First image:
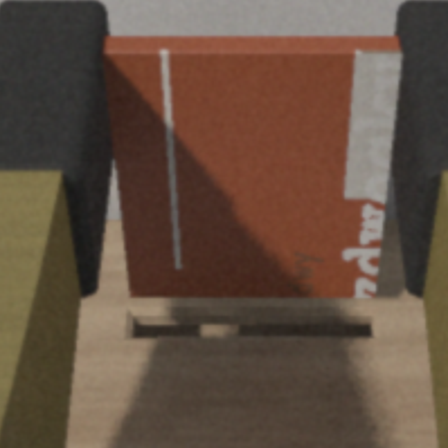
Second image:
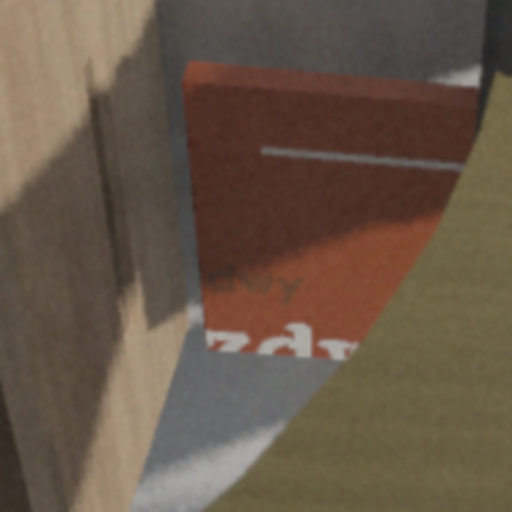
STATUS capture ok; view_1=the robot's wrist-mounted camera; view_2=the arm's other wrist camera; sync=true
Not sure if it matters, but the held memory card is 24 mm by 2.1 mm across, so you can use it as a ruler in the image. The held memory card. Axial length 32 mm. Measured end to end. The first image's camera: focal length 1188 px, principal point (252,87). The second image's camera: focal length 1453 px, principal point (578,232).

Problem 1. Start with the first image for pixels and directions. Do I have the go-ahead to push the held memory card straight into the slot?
Yes. It's lined up and straight, so push it straight in.
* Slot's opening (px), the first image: (252,322)
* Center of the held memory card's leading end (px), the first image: (252,290)
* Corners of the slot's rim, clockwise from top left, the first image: (132,312), (372,311), (374,333), (131,334)
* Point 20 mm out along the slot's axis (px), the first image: (251,194)
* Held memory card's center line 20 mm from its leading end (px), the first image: (252,147)
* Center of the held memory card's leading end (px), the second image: (197,215)
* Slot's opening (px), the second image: (115,208)
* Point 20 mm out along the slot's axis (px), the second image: (412,237)
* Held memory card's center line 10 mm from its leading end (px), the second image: (346,227)
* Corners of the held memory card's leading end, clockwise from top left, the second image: (187,60), (210,328), (205,349), (180,80)
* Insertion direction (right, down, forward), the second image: [-0.99, -0.10, -0.05]
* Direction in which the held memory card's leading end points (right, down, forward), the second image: [-0.99, -0.08, -0.07]
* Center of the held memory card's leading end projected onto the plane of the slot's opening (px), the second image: (115,207)
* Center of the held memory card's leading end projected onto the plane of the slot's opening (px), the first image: (252,322)
